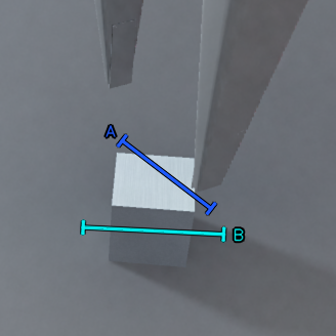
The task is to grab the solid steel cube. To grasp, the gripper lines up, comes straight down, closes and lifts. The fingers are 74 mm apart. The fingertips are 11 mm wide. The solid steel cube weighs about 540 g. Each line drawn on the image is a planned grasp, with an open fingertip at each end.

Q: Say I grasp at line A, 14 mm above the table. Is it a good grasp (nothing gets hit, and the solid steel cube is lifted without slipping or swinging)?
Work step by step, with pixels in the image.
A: Open fingertips: [122, 140] and [211, 208]
Way in: clear.
The fingers overlap it by 27 mm from their tips.
They only catch its edge, so the first finger pushes it aside.
Answer: No.
